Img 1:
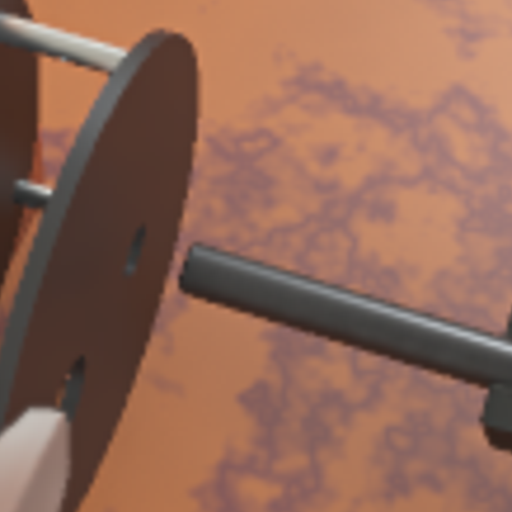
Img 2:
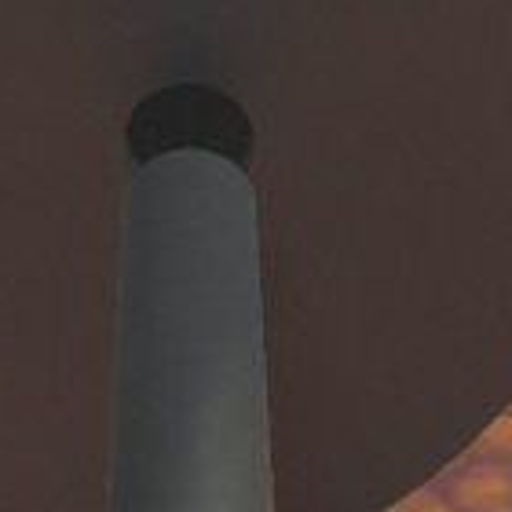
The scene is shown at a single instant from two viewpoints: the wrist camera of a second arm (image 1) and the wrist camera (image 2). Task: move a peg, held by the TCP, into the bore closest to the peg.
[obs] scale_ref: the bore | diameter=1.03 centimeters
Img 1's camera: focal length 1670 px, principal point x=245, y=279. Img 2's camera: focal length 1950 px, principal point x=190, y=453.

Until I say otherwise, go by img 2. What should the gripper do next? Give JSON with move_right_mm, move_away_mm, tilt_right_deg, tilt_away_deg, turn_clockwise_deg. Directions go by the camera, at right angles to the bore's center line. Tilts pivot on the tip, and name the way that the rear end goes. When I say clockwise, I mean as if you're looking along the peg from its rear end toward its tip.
{"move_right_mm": 0.0, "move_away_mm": 0.0, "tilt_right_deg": 0, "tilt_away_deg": 0, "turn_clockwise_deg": 0}
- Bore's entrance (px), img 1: x=135, y=251
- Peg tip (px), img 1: x=186, y=266
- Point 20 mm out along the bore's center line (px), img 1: x=239, y=283
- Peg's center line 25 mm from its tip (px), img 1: x=317, y=307
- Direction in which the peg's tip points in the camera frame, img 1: [-0.95, -0.29, 0.13]
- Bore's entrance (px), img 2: x=188, y=144
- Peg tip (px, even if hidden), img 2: x=188, y=204
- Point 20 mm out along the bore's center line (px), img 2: x=188, y=274
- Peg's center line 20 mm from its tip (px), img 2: x=189, y=349
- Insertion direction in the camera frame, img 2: [0.00, -0.58, 0.81]
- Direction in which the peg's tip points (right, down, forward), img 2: [0.00, -0.58, 0.81]
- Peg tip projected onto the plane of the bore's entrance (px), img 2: x=188, y=144
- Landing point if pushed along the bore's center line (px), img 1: x=135, y=250
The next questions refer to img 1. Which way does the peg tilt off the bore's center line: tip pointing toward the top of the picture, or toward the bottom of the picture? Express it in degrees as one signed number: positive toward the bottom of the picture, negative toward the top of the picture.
0
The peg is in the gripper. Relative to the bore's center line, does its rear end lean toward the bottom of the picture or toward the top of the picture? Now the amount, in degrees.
0°
